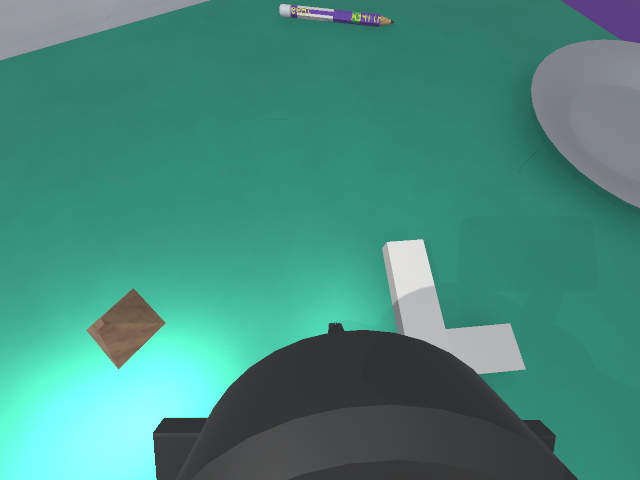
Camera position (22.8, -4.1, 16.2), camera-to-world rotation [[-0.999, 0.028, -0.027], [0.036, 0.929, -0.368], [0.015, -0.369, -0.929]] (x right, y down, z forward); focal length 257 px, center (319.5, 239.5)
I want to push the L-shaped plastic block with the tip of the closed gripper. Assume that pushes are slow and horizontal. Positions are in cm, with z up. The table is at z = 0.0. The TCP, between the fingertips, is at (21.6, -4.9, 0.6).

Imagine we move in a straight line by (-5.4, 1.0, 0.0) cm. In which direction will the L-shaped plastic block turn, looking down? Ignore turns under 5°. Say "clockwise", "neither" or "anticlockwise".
anticlockwise

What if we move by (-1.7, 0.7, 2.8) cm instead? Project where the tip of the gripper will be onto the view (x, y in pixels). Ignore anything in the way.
(376, 336)

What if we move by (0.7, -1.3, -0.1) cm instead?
(322, 303)
